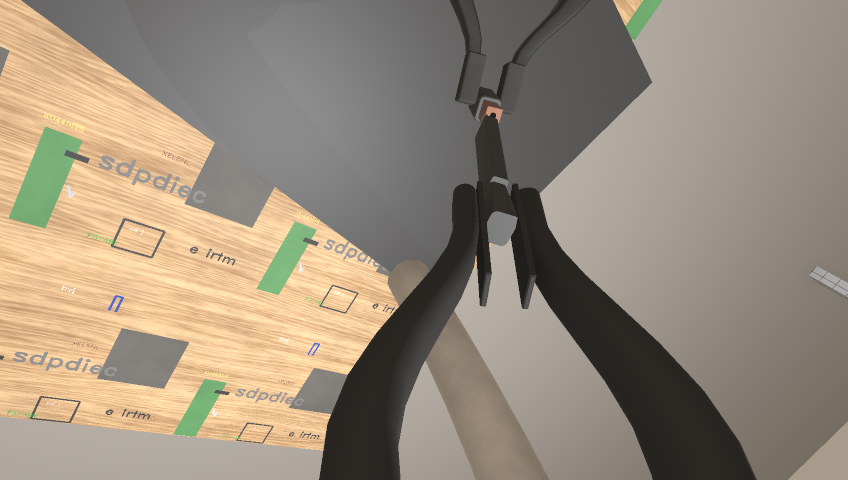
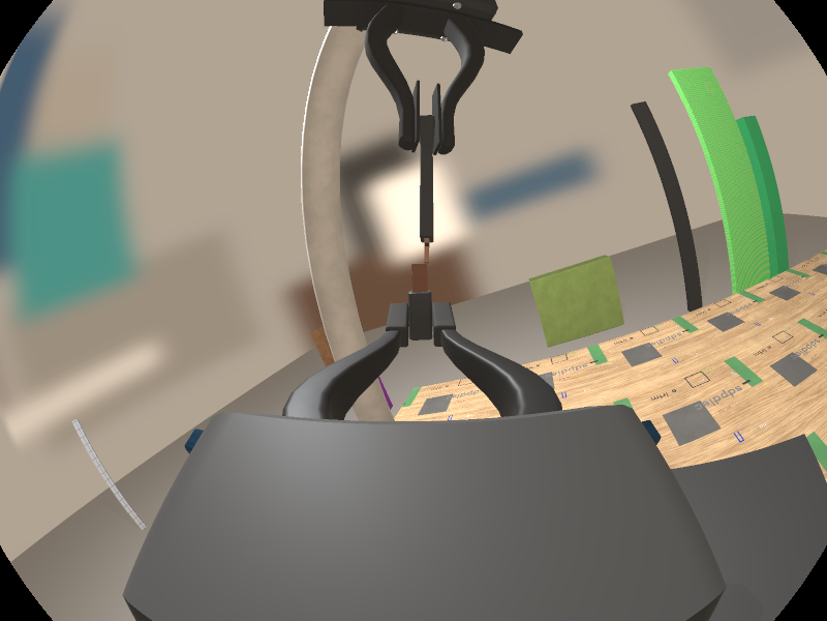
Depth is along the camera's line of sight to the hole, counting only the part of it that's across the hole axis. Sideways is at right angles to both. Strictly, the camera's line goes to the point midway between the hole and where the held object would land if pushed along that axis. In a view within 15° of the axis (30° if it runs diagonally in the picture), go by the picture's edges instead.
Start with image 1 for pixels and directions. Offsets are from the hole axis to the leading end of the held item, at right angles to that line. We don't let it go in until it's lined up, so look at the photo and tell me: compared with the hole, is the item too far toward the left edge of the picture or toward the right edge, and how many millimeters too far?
Toward the left edge, 2.4 mm

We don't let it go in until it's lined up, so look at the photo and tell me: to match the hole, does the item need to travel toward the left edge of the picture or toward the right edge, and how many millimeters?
Toward the right edge, 2.4 mm

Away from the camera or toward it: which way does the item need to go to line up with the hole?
away

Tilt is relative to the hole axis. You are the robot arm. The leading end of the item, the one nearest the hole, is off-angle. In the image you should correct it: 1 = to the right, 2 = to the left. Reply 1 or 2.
2

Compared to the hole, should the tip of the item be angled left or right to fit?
Left.

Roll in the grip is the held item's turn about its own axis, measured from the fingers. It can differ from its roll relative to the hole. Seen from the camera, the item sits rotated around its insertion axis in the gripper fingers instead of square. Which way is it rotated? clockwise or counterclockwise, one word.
clockwise

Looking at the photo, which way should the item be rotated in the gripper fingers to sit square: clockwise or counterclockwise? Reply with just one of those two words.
counterclockwise

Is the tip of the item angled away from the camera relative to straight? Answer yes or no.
no

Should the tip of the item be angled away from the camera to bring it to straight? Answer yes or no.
yes

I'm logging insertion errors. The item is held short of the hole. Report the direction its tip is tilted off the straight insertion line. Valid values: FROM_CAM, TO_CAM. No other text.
TO_CAM
